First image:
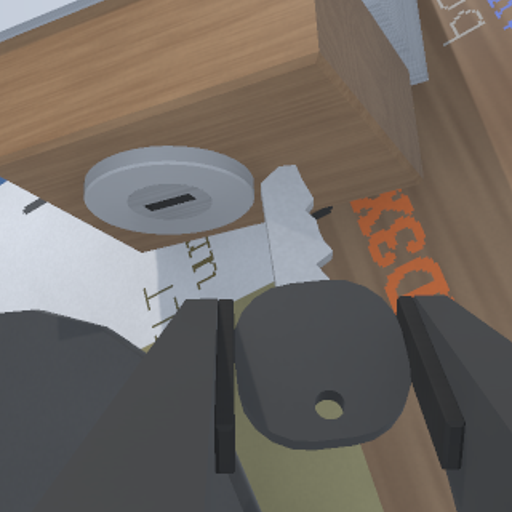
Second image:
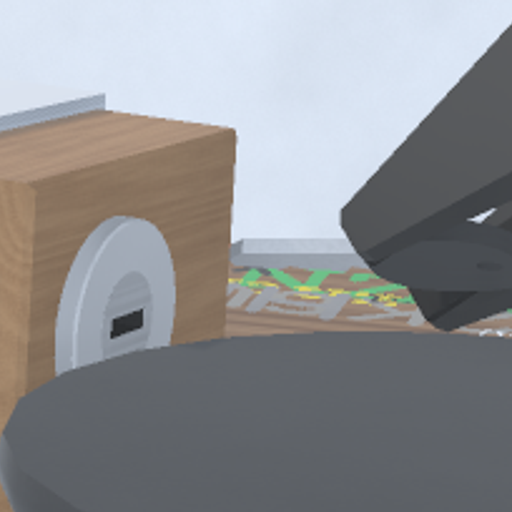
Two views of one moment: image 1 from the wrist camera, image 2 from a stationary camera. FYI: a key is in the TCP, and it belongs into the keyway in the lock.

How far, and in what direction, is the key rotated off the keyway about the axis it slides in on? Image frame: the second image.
28 degrees clockwise

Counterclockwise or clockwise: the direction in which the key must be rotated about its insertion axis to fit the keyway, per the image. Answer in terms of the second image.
counterclockwise

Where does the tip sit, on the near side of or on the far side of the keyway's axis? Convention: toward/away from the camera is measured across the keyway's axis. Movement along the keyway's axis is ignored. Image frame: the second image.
Far side

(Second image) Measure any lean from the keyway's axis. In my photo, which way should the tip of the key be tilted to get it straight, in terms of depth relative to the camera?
Away from the camera

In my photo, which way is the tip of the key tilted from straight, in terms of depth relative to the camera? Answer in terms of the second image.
Toward the camera

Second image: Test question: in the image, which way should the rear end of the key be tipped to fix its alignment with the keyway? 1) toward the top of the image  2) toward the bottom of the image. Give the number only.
2

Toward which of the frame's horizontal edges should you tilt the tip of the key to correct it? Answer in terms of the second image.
Toward the top edge

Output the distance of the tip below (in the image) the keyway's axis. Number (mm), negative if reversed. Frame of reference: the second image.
-12
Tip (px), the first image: (286, 170)
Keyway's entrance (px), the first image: (169, 202)
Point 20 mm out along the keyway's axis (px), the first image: (170, 310)
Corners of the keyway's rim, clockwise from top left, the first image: (142, 205), (188, 193), (197, 199), (151, 211)
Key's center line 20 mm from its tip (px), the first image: (306, 280)
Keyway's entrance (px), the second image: (127, 323)
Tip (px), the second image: (232, 255)
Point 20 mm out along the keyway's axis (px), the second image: (253, 345)
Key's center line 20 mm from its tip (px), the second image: (361, 255)
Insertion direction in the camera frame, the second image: [-0.91, -0.12, 0.40]
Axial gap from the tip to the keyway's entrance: 3 mm
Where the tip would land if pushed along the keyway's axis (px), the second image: (212, 252)
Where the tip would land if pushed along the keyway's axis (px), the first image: (285, 151)
